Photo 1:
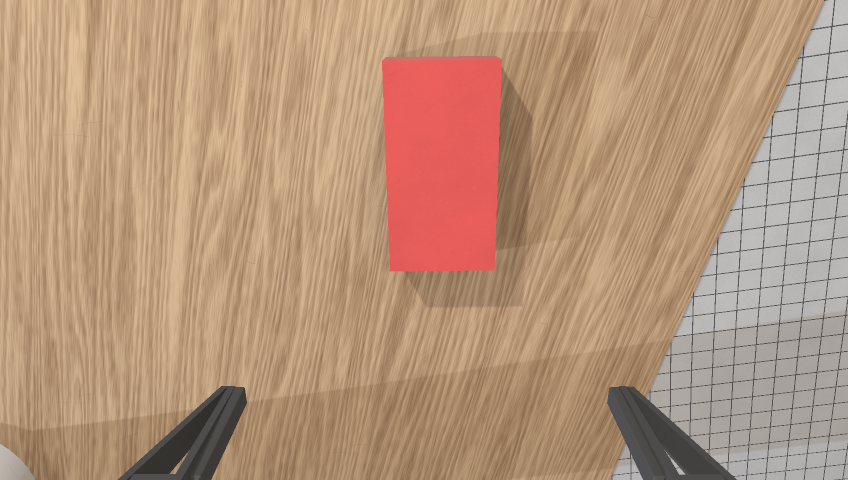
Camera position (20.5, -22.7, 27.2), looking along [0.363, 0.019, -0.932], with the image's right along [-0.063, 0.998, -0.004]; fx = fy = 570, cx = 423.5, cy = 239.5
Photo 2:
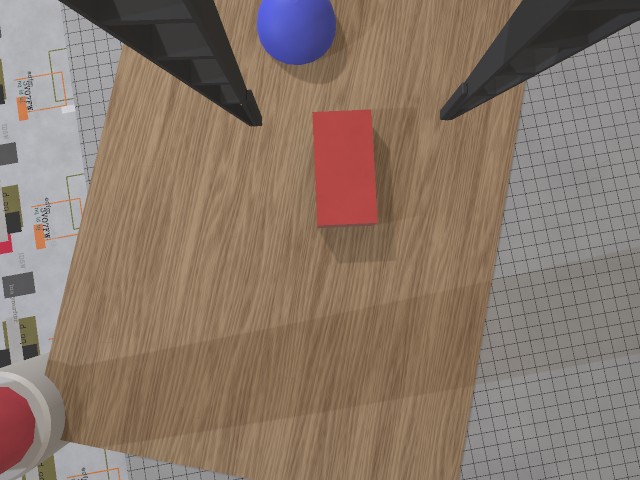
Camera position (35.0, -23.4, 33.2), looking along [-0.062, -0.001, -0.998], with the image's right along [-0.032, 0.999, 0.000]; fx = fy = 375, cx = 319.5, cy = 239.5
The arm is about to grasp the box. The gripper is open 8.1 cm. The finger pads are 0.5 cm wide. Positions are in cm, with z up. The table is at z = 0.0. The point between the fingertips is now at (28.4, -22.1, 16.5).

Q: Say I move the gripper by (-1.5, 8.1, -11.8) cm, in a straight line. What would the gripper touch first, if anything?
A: Nothing

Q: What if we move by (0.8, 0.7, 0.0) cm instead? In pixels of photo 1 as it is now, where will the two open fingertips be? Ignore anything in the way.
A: (277, 425) and (629, 425)

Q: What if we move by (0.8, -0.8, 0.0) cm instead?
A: (215, 421) and (568, 421)
